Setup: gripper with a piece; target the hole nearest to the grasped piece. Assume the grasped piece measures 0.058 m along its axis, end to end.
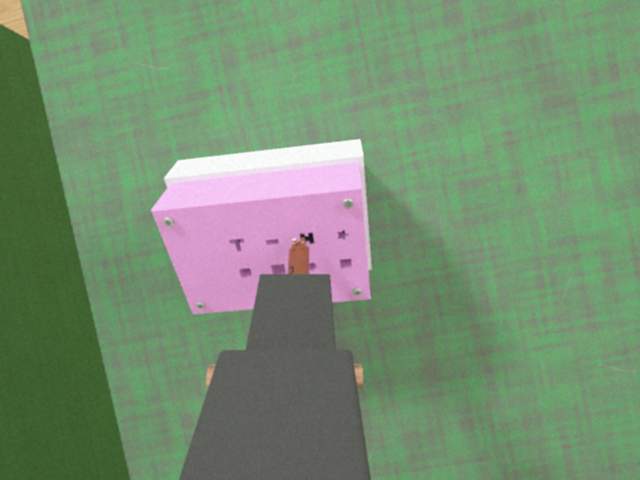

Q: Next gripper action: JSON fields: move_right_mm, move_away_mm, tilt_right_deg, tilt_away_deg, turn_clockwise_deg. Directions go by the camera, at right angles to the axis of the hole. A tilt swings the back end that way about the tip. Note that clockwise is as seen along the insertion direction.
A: {"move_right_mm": 2.9, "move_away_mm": -0.5, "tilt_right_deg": -2, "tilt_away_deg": 1, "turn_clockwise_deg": 1}
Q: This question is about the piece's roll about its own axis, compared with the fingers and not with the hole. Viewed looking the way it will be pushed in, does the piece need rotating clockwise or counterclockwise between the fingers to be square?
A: clockwise
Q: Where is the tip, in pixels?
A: (299, 242)
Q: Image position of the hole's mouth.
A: (307, 238)
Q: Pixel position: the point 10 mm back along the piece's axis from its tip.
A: (298, 257)
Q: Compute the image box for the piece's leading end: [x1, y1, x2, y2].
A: [292, 237, 306, 248]
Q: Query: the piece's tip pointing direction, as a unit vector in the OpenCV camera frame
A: [-0.02, -0.54, 0.84]
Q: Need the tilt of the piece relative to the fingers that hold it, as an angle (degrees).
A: 0
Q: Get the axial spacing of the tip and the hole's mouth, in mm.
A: 2.8
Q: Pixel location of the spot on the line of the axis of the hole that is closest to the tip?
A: (306, 242)
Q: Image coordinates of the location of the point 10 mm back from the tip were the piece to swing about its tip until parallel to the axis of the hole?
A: (297, 257)
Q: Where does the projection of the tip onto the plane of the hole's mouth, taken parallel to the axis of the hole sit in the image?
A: (299, 239)
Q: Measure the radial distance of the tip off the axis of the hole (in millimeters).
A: 2.9
